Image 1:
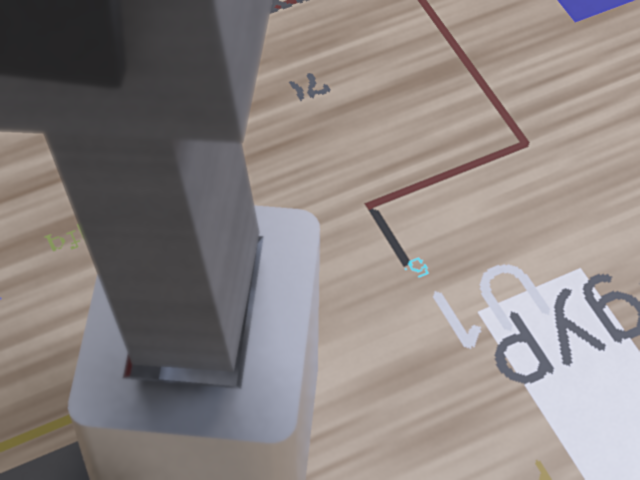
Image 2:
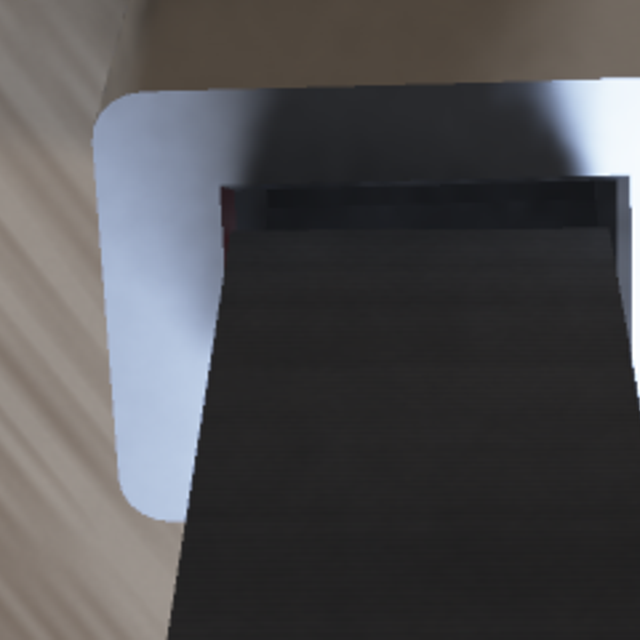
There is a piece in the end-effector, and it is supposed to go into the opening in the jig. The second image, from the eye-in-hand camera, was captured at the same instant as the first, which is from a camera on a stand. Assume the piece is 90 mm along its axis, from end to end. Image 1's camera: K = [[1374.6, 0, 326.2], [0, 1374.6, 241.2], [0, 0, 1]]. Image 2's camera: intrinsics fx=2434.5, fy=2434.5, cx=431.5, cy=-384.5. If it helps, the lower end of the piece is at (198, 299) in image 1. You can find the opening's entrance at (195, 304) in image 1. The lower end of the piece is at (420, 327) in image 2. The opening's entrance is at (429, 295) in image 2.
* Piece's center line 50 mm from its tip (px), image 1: (139, 92)
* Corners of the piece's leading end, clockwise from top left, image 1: (170, 235), (253, 240), (229, 368), (141, 362)
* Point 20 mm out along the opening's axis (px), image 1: (186, 235)
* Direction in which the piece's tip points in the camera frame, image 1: [0.08, 0.58, 0.81]
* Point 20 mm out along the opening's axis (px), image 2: (429, 470)
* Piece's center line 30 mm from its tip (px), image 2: (422, 577)
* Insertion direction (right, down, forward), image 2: [0.00, -0.30, 0.96]
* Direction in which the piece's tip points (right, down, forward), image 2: [-0.01, -0.21, 0.98]
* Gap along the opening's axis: 2.8 mm
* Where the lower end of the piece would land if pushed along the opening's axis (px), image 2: (420, 305)
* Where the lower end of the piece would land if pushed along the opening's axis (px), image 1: (199, 308)
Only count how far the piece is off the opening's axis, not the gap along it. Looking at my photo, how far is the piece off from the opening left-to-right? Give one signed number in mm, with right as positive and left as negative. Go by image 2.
-0.6 mm
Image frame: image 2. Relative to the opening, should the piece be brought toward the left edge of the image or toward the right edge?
It should be brought toward the right edge.
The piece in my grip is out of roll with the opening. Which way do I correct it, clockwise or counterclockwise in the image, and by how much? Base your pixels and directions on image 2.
Counterclockwise, by 1.7°.
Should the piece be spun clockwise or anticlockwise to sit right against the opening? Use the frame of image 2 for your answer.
anticlockwise
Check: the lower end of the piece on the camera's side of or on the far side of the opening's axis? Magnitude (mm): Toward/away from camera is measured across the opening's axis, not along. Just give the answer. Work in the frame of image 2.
Far side, 0.8 mm
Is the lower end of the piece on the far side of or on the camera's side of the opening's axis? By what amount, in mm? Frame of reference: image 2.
Far side, 0.8 mm
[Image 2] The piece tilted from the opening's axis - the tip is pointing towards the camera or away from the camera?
Away
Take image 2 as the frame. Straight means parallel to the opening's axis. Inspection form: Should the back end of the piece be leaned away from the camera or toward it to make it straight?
The back end should be leaned 5.3° away from the camera.
